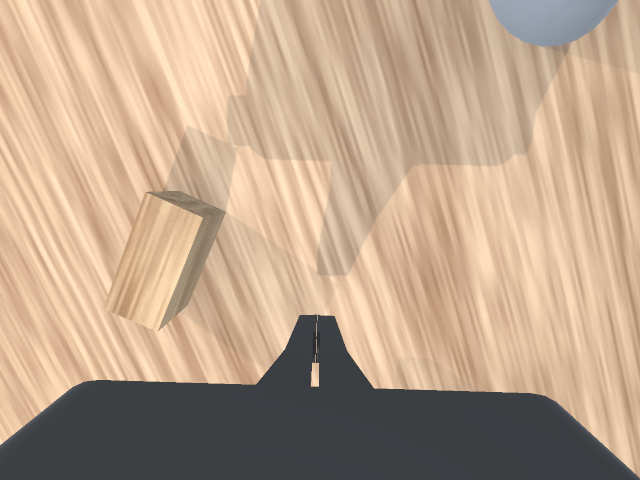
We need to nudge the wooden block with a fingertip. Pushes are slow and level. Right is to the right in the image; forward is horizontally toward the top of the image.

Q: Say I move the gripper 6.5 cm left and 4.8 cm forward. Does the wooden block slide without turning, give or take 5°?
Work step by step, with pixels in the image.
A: The push goes from [316, 328] to [170, 227].
In the image, it goes mostly left.
The center of mass is at [169, 256]. Projected to the push's height, it's at [158, 261].
The push's line passes above the center of mass.
Pushing left, above the center of mass, turns it counterclockwise.
Answer: No.
